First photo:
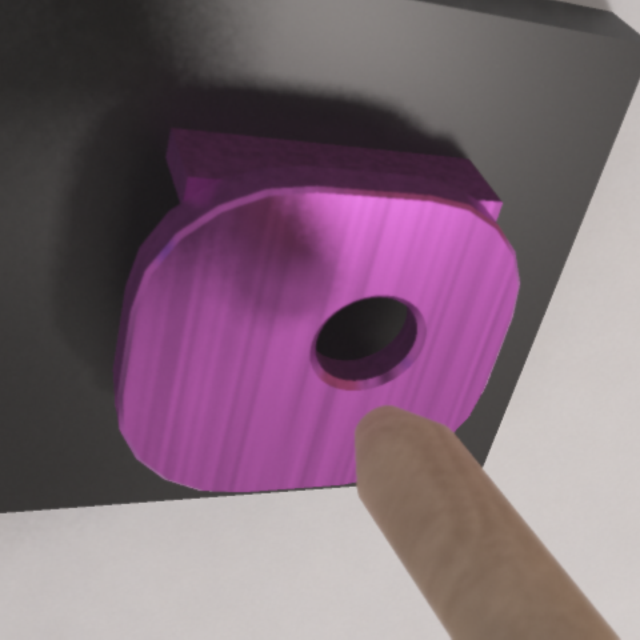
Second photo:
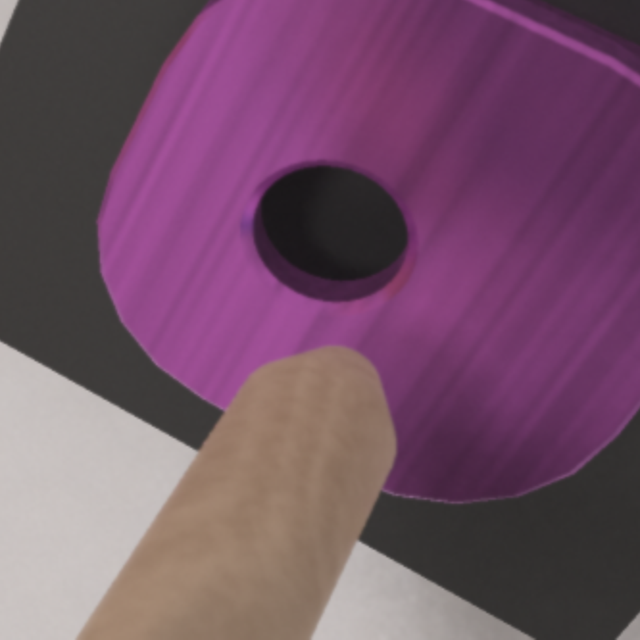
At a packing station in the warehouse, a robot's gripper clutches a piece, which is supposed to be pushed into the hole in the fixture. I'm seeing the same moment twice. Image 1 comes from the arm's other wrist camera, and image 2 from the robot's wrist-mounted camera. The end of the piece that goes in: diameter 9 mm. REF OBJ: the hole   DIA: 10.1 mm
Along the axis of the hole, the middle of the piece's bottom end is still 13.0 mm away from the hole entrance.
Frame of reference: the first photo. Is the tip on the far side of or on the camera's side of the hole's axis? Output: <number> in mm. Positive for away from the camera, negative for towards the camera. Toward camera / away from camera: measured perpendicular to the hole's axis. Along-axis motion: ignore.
-3.0
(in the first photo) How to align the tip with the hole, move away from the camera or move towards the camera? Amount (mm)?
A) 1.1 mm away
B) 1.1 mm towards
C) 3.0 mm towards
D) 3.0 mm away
D
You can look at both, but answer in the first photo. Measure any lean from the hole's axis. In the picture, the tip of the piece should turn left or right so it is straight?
right
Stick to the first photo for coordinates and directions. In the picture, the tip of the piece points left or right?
left
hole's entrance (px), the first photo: (369,344)
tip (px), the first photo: (379,427)
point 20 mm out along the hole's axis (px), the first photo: (443,496)
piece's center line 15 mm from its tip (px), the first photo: (468,549)
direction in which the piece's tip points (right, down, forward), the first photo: [-0.52, -0.50, 0.69]
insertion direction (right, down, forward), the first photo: [-0.40, -0.57, 0.71]
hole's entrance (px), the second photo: (327,239)
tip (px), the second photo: (341,379)
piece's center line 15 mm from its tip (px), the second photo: (257,529)
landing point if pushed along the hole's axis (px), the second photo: (368,280)
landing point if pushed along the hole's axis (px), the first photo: (336,333)
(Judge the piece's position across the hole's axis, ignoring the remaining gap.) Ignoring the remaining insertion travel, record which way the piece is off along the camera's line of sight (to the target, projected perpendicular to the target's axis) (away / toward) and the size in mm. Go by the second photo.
Away, 2.0 mm
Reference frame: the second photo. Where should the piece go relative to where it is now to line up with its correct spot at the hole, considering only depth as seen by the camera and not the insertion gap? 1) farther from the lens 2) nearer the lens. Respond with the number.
2
